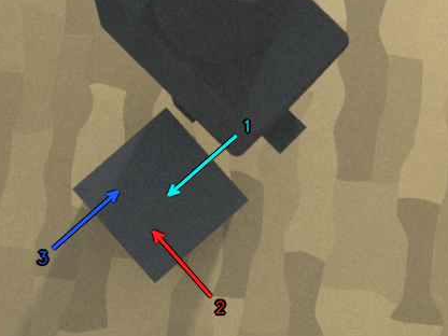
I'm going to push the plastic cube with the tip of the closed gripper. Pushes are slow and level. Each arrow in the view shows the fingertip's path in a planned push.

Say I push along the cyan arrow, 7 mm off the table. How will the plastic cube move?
It slides along with almost no turn.
